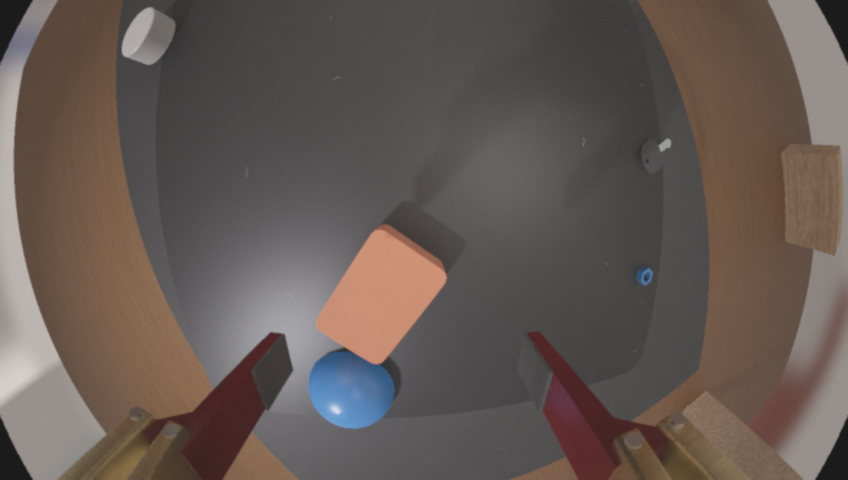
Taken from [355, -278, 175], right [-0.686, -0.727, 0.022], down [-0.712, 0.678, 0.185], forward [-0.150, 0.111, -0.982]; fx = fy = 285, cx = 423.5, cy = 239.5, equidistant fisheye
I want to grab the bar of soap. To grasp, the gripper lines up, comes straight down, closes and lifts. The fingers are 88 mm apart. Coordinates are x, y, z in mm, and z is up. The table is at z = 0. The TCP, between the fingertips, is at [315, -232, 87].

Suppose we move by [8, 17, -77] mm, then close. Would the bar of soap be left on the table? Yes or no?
No

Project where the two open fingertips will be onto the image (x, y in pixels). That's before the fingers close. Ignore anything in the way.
[313, 294] and [450, 294]

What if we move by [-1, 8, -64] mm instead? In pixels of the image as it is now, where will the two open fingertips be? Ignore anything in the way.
[324, 303] and [474, 302]

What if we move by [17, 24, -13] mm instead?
[247, 338] and [441, 348]

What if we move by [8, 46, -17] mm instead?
[247, 367] and [417, 382]

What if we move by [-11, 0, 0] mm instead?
[310, 371] and [534, 367]

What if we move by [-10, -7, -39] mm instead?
[342, 317] and [516, 313]

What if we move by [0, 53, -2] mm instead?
[239, 401] and [417, 421]

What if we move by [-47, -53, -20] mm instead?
[468, 327] and [629, 309]
